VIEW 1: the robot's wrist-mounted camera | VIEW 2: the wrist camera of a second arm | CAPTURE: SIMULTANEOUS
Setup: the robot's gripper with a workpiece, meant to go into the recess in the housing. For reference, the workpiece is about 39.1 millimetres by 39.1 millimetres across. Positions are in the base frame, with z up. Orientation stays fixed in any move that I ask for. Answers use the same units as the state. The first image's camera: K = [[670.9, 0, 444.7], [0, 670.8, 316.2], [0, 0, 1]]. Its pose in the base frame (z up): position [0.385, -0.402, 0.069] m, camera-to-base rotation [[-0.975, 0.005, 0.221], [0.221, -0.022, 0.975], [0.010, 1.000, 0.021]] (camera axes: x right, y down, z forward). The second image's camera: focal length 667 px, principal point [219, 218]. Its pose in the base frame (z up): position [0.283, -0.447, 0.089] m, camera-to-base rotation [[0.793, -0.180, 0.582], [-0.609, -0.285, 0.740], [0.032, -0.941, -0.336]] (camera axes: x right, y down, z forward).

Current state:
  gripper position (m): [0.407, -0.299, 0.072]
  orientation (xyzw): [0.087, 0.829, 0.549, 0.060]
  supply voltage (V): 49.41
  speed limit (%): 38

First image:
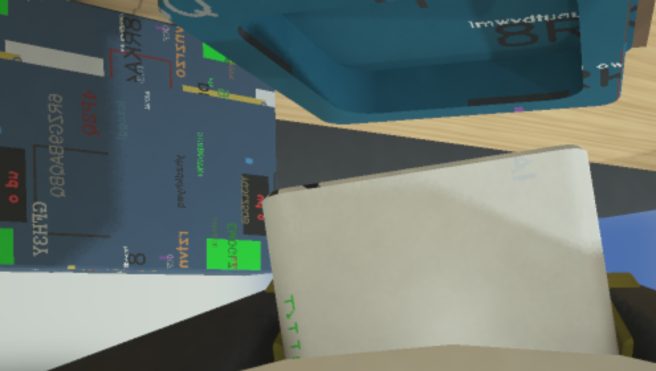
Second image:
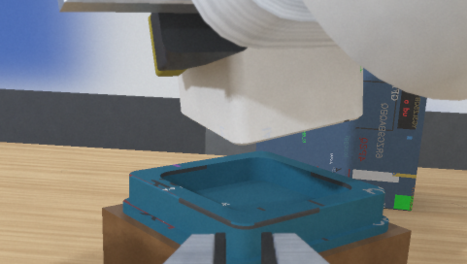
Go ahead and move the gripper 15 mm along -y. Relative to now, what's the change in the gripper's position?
[0.000, -0.015, 0.000]
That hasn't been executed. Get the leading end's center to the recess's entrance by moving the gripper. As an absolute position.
[0.408, -0.294, 0.051]
